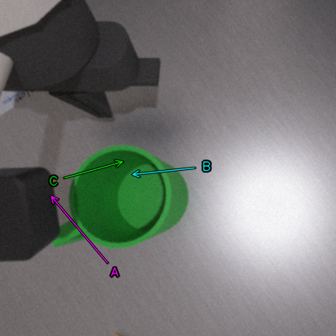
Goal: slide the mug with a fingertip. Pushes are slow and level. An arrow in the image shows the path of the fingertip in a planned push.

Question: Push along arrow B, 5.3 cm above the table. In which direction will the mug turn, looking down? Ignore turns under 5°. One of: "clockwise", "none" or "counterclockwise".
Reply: counterclockwise
